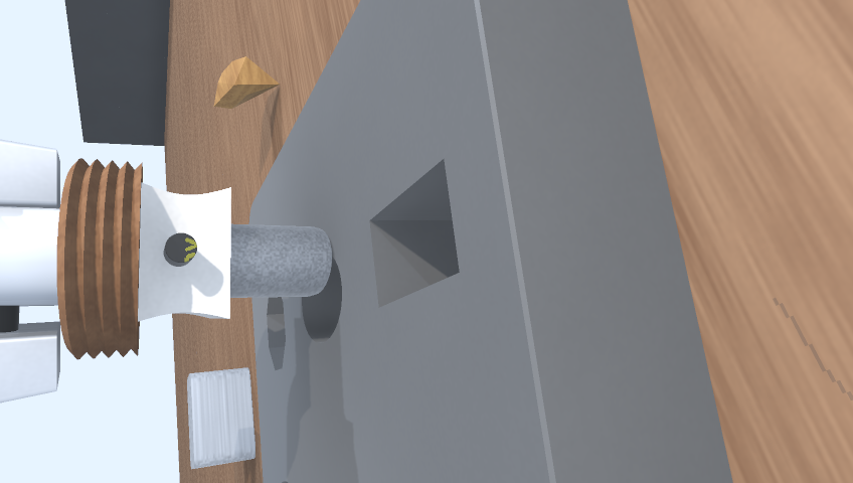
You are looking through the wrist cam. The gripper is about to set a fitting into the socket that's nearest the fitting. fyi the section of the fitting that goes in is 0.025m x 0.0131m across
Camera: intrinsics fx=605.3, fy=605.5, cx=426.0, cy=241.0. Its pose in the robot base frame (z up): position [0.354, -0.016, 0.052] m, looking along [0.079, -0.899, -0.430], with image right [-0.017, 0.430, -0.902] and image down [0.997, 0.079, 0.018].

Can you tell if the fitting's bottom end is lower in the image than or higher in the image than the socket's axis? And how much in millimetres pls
higher, 6.9 mm

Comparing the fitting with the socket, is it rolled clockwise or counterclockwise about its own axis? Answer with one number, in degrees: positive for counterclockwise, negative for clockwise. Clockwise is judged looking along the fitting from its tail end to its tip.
-8

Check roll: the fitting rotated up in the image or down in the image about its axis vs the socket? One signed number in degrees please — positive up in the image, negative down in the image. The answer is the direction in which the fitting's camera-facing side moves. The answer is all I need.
-8

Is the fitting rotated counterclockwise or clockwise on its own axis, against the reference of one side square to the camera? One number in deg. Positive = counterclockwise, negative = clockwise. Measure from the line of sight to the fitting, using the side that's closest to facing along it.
+5

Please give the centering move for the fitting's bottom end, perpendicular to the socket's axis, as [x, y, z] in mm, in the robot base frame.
[6.7, 2.1, 0.0]

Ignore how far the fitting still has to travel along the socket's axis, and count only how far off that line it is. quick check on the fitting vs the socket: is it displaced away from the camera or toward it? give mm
away from the camera, 1.1 mm

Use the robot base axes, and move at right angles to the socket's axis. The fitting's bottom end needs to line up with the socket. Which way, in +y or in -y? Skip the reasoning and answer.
+y

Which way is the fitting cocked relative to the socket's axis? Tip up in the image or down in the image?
down

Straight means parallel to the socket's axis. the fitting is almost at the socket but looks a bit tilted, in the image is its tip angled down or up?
its tip is angled down.

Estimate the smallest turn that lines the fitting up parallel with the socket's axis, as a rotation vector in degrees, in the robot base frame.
[-1, 2, 0]

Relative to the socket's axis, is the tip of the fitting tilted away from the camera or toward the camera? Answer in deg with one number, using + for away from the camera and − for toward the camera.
-1
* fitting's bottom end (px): (314, 261)
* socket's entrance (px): (319, 298)
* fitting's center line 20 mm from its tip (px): (203, 261)
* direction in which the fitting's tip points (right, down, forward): [0.91, 0.02, 0.42]
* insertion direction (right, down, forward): [0.90, -0.02, 0.43]

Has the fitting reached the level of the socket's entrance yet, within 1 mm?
yes
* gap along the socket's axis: 0.4 mm
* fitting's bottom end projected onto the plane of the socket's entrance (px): (316, 261)
